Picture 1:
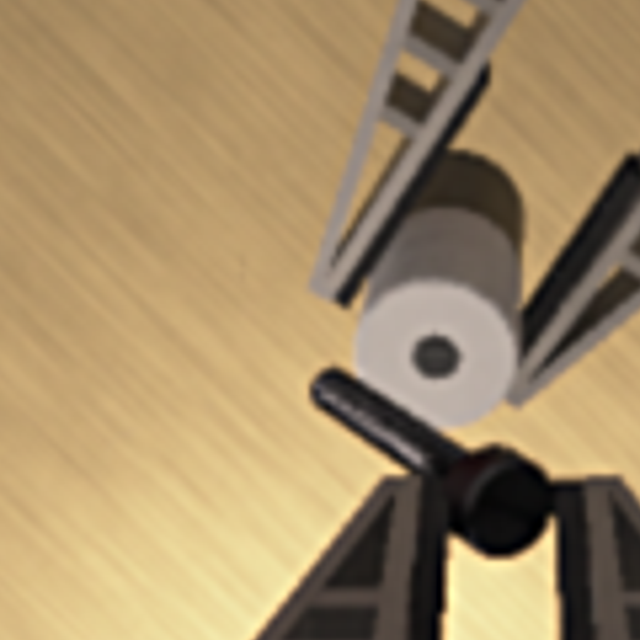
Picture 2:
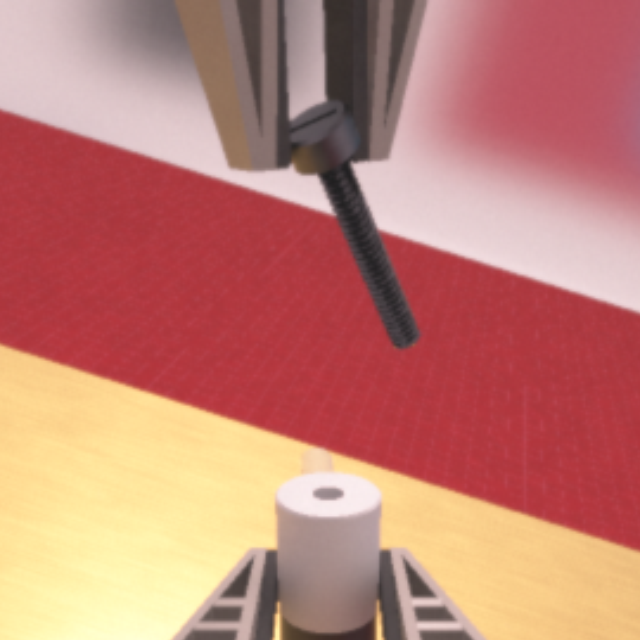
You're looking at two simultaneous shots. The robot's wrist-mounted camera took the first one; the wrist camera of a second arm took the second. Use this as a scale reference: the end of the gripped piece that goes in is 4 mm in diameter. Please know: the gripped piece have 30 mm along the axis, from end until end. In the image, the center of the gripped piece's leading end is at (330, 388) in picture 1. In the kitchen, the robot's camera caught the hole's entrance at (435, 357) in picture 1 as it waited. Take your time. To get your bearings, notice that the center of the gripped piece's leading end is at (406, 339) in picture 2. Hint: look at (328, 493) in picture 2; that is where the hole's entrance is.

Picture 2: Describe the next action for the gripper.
Tilt the gripped piece's back end 21.9° right and 23.4° away from the camera, pivoting on its tip. Shift the gripped piece 10 mm left and 2 mm away from the camera. Then push it straight in.
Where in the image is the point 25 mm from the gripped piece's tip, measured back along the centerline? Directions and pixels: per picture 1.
(478, 489)
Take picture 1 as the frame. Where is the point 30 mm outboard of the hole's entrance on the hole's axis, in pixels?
(414, 511)
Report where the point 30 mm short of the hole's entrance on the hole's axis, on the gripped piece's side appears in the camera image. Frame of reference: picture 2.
(328, 280)
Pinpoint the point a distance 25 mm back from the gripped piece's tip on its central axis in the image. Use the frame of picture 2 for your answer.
(331, 163)
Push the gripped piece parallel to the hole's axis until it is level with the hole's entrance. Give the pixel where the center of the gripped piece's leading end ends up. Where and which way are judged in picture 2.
(398, 501)
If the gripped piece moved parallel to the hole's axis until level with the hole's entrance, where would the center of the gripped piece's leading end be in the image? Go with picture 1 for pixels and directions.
(356, 281)
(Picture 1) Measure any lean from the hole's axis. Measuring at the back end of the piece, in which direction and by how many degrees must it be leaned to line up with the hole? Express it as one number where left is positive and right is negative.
+29.2°
